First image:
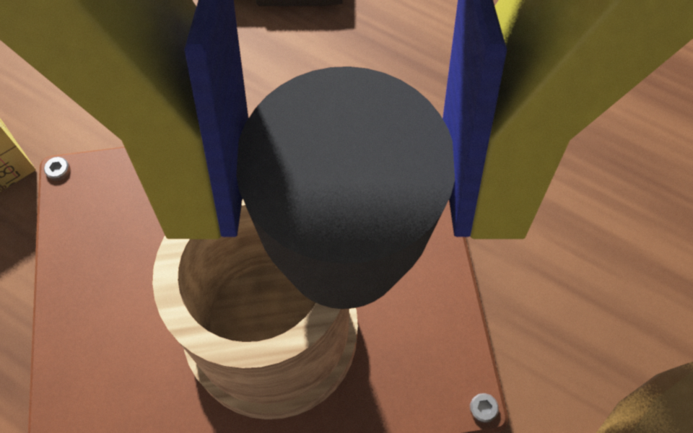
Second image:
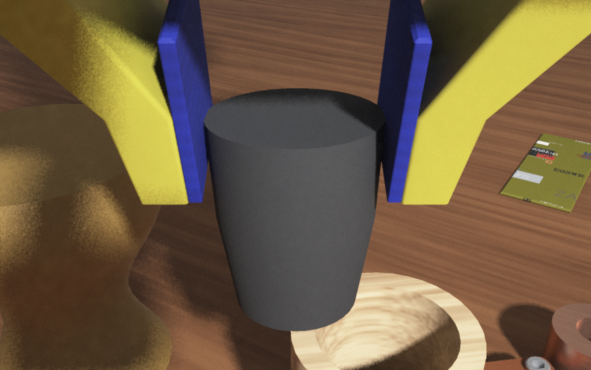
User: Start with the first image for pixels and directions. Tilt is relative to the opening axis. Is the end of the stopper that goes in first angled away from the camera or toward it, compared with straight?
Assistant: away

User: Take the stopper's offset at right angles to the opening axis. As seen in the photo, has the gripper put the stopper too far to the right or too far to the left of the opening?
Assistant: It has put it too far to the right.

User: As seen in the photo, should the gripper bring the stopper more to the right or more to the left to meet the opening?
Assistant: It should bring it more to the left.

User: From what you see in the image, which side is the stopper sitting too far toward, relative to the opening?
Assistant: The right
